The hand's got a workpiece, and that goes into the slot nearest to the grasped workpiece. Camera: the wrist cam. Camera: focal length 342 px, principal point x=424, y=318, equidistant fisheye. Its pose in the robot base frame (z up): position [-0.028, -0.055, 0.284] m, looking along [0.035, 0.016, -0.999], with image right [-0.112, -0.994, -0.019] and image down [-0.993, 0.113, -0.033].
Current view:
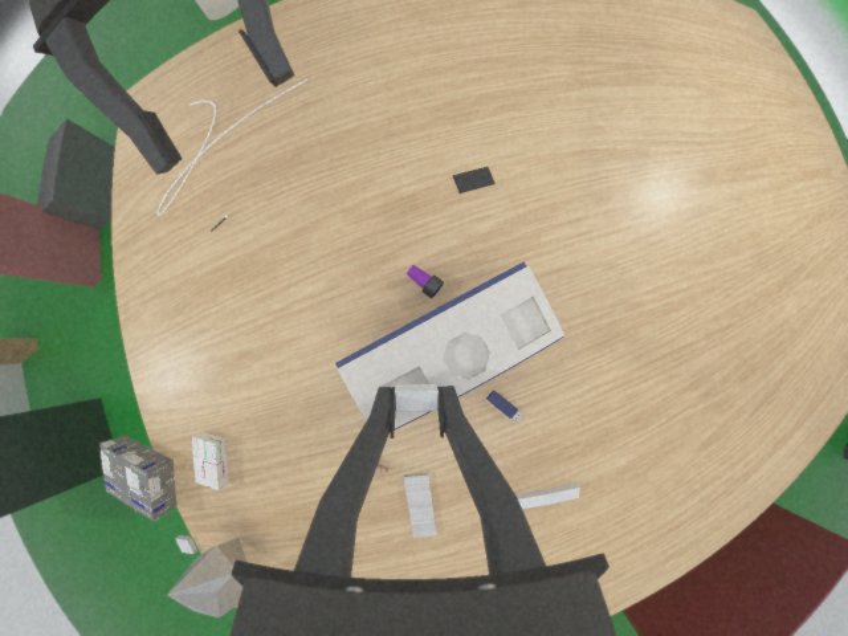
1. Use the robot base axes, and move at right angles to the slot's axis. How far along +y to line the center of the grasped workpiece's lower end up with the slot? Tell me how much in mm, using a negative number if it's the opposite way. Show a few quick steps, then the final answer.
Move right ≈ -6.2 mm, along [-0.11, -0.99, 0.00]
Move toward the bottom of the picture ≈ -1.1 mm, along [-0.99, 0.11, 0.00]
y: -6.2 × -0.99 + -1.1 × 0.11 = 6.0 mm
Answer: 6.0
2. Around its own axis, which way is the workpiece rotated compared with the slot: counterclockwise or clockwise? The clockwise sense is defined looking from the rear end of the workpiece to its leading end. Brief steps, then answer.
Across its leading end, its midline runs from x=398, y=393 to x=434, y=392
Matched to the slot, that would run from x=400, y=401 to x=432, y=384
So it's rolled about 28° clockwise
Answer: clockwise
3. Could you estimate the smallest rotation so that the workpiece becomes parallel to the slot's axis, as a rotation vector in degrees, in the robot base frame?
[-3, 0, 0]
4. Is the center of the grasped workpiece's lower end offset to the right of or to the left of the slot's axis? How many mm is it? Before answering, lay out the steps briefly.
Leading end at x=416, y=393, slot at x=405, y=388
Gap along the axis ≈ 7.3 mm
Pushed straight in, it lands at x=416, y=390
Its miss has a component of 11.4 px right
Scale that way ≈ 1.82 px/mm
Offset = 11.4 / 1.82 = 6.3 mm
Answer: right, 6.3 mm
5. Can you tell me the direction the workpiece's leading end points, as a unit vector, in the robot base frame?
[0.00, 0.04, -1.00]
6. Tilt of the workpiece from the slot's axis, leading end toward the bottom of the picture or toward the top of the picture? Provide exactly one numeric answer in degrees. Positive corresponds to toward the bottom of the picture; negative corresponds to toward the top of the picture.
0
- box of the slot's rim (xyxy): [378, 365, 432, 411]
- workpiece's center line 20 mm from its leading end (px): x=416, y=400
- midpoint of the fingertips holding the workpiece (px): x=416, y=395
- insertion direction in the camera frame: [0.02, 0.03, 1.00]
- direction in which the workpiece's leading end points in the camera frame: [-0.02, 0.04, 1.00]
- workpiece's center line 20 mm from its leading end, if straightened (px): x=414, y=401
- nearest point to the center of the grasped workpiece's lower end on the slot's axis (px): x=404, y=391
